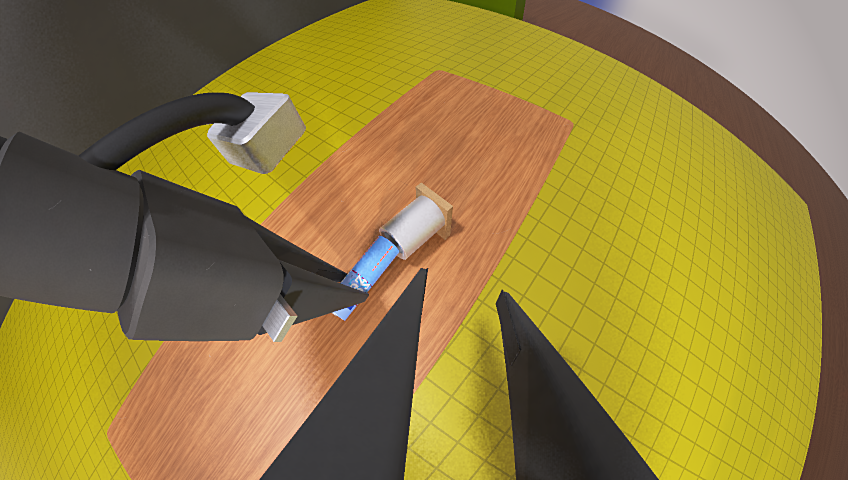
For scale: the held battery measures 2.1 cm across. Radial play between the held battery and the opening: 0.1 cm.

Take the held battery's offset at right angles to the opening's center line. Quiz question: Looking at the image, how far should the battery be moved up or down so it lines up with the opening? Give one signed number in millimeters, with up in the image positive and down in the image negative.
-1.8 mm

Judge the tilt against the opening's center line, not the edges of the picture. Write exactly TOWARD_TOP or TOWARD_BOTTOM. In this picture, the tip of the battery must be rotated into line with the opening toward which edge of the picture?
TOWARD_BOTTOM
